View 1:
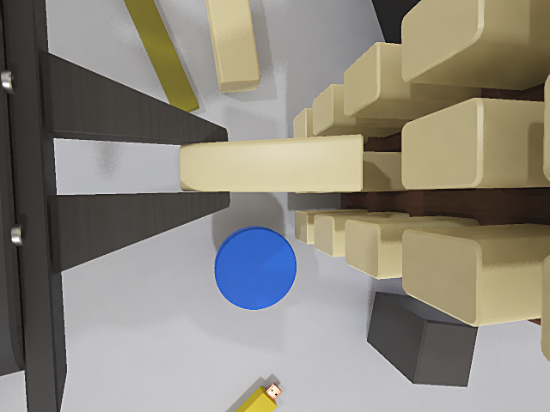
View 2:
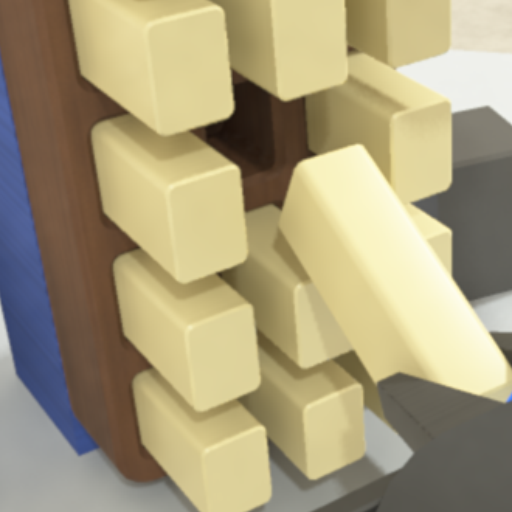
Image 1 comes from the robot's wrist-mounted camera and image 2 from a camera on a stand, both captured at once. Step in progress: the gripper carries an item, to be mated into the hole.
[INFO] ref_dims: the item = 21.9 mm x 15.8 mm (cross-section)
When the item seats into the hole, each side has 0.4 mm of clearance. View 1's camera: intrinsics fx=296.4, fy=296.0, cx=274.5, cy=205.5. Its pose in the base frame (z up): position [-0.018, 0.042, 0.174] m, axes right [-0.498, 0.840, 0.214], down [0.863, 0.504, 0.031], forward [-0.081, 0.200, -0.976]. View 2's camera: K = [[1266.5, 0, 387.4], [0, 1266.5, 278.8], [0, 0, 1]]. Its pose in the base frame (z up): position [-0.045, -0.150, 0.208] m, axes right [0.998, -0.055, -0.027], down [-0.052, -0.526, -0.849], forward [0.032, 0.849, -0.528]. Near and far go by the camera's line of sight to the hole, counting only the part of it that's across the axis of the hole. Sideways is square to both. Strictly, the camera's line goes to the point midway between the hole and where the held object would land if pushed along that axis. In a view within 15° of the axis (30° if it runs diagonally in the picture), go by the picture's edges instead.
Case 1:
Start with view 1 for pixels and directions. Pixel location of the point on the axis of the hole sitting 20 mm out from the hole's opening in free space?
(392, 165)
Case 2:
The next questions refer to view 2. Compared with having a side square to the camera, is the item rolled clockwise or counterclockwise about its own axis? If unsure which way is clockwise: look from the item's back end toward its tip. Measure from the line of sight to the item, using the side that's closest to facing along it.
clockwise
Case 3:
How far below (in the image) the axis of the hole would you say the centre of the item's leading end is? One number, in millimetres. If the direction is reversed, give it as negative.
-0.2
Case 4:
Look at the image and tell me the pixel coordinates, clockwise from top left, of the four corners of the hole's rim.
(204, 96), (272, 76), (280, 170), (215, 191)
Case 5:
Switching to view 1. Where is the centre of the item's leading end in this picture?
(362, 165)
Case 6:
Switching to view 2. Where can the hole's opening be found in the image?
(243, 134)
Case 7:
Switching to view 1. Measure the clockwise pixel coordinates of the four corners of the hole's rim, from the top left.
(422, 146), (476, 134), (475, 190), (422, 191)
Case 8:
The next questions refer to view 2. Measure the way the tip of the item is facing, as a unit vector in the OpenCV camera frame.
[-0.50, -0.78, 0.38]
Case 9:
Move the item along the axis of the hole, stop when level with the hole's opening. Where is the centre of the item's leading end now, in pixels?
(243, 133)
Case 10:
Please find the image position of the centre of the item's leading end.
(318, 184)
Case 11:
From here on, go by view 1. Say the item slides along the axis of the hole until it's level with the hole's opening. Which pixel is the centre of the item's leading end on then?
(446, 165)
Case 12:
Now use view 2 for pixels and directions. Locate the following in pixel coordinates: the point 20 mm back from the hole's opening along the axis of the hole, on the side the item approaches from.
(291, 167)
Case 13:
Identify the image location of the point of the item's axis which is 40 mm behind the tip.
(420, 343)
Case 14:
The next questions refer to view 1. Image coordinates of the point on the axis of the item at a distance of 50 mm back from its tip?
(216, 169)
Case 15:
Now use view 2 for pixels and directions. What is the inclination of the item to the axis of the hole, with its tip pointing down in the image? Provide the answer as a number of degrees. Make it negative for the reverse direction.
-20
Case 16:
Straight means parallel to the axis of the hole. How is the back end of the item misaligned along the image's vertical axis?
Tilted down
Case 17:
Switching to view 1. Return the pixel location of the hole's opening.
(446, 166)
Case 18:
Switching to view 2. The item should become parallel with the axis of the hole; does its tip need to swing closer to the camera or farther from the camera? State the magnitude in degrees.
farther, 20°
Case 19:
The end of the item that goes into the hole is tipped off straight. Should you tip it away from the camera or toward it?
away
